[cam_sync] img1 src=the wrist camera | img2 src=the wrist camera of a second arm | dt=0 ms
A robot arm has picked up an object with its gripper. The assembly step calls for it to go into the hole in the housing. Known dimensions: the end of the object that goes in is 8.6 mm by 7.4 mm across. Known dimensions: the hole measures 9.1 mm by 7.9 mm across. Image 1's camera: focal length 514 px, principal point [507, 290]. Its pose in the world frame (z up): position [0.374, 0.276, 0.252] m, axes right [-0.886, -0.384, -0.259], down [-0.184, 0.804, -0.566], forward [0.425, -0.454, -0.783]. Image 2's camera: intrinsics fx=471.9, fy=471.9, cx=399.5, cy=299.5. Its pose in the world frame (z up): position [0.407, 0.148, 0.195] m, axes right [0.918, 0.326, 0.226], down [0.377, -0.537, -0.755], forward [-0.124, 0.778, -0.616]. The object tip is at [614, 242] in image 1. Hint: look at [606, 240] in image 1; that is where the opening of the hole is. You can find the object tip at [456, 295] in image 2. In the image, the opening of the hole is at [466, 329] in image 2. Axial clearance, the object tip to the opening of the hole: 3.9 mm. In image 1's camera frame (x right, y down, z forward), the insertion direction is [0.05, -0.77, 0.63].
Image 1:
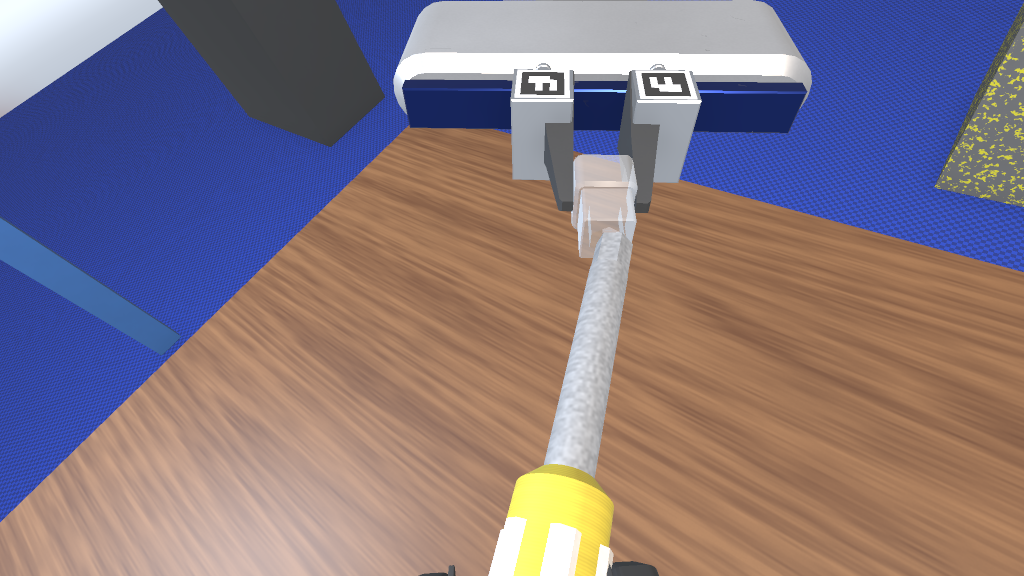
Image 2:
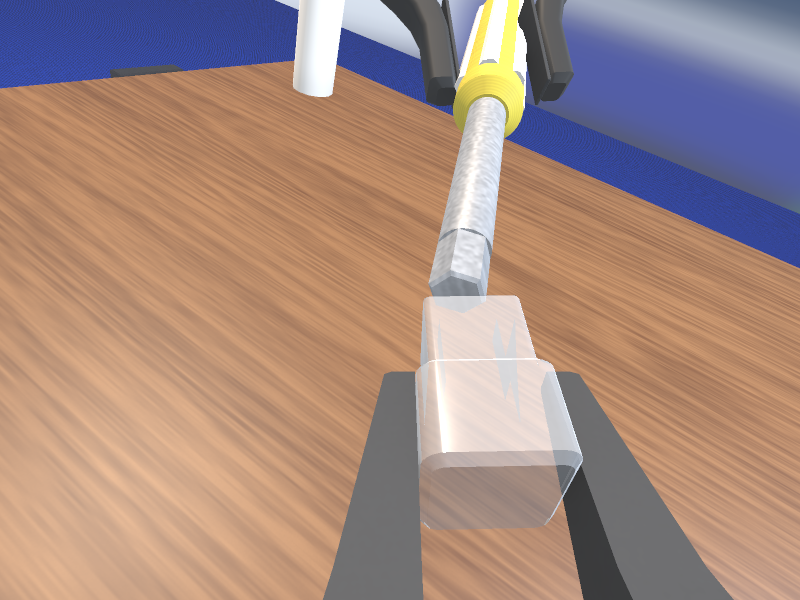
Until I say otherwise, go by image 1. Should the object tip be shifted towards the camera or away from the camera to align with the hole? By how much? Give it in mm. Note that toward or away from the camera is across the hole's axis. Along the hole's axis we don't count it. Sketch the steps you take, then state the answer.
Image 1: leading end at [614, 242], hole at [606, 240]
Image 2: leading end at [456, 295], hole at [466, 329]
Let g be the gap along the axis, d the offset away from image 1's camera, and s the offset to the right in image 1
s ≈ 1.8 mm
In image 1 it looks 0.8 mm out along the axis: 0.71 g + 0.7 d - 0.01 s = 0.8
In image 2 it looks 5.1 mm out along the axis: 0.74 g - 0.62 d + 0.26 s = 5.1
Solving: g = 3.9 mm, d = -2.8 mm
=> away, 2.8 mm
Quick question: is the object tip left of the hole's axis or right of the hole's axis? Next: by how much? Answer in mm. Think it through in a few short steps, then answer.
Leading end at [614, 242], hole at [606, 240]
Gap along the axis ≈ 3.9 mm
Pushed straight in, it lands at [613, 231]
Its miss has a component of 7.5 px right
Scale that way ≈ 4.21 px/mm
Offset = 7.5 / 4.21 = 1.8 mm
=> right, 1.8 mm
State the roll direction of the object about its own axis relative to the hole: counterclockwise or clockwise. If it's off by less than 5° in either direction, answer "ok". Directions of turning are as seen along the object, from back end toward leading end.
clockwise
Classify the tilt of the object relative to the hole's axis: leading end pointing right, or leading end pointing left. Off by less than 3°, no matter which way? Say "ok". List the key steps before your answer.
Leading end at [614, 242]
50 mm back along its center line: [576, 434]
If it were straight, that would be at [638, 448]
The difference has a component of 59.7 px left
At about 5.82 px/mm, that's 59.7 / 5.82 = 10.3 mm
Its back end leans asin(10.3 / 50) = 12° that way, so its leading end points right
=> right
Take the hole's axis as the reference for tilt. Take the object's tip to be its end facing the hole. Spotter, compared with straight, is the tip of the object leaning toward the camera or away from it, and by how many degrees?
Away from the camera, 5°
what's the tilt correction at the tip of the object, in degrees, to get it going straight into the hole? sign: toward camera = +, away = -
+5°
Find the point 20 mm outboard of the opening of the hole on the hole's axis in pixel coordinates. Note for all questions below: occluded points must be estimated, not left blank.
[613, 304]
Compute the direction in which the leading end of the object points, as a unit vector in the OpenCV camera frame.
[0.27, -0.73, 0.63]
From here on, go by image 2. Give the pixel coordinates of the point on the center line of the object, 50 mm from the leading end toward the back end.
[483, 132]
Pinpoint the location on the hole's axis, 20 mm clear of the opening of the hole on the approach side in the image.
[452, 243]
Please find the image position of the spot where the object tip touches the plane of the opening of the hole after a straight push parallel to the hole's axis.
[459, 314]
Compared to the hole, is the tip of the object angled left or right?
Left.
